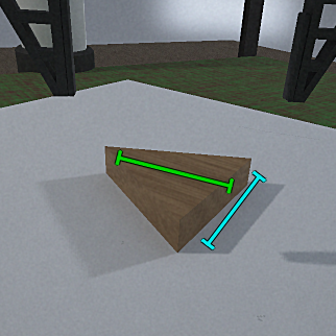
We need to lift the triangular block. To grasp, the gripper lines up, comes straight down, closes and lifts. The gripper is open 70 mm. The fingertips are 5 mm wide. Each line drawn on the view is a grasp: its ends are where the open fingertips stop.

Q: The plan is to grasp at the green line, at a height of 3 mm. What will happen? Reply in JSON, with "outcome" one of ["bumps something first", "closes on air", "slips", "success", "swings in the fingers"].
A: {"outcome": "bumps something first"}
